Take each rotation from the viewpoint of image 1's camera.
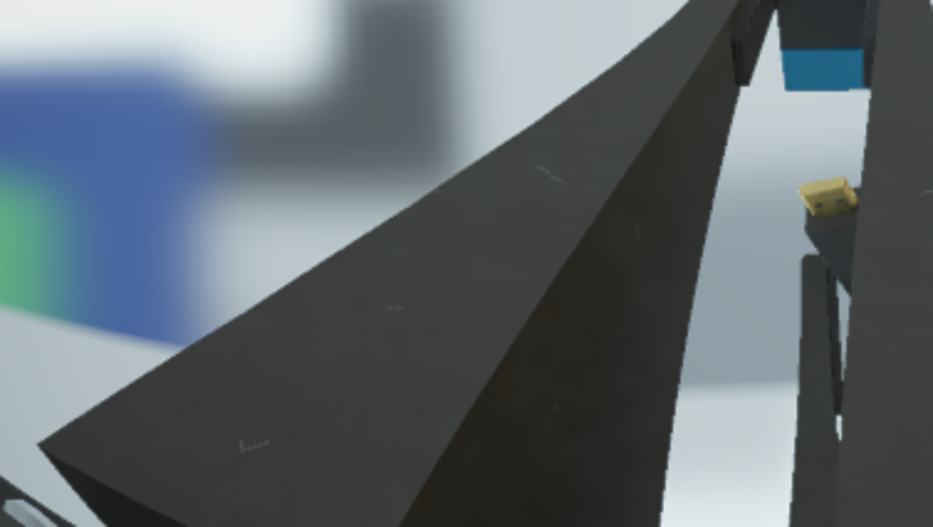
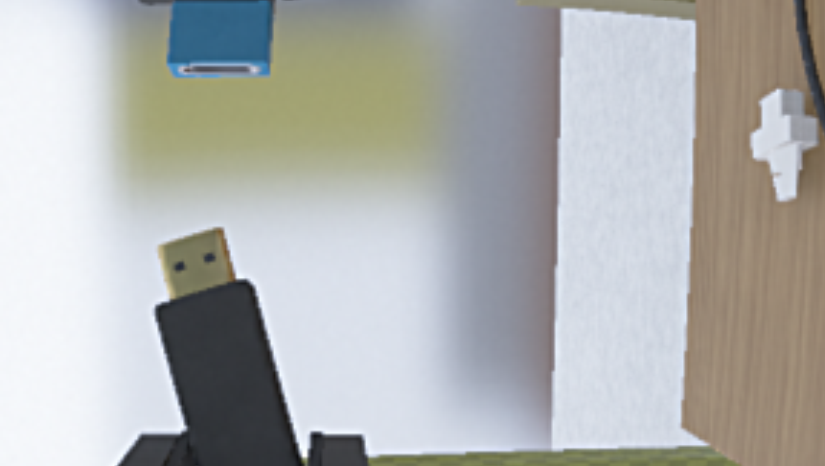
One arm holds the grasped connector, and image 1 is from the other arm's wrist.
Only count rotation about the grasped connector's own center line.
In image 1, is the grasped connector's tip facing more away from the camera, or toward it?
Toward
